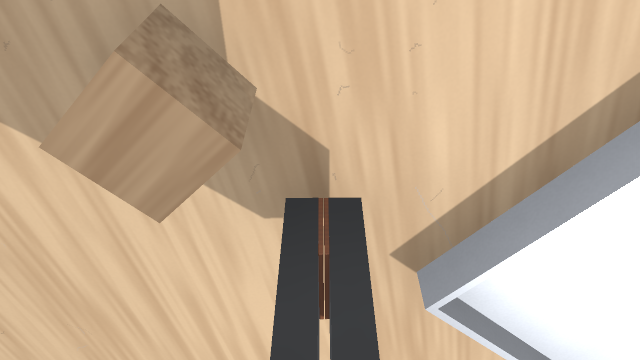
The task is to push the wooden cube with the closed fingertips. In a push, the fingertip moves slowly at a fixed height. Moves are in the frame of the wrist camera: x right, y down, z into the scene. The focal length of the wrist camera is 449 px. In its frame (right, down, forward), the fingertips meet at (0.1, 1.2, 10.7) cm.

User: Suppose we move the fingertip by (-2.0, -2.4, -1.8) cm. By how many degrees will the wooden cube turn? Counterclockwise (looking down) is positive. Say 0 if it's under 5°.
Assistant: 40

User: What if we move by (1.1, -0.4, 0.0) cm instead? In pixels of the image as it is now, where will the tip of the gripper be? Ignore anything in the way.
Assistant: (367, 212)

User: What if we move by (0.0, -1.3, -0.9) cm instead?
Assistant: (324, 178)

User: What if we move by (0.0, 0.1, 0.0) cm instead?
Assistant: (323, 233)
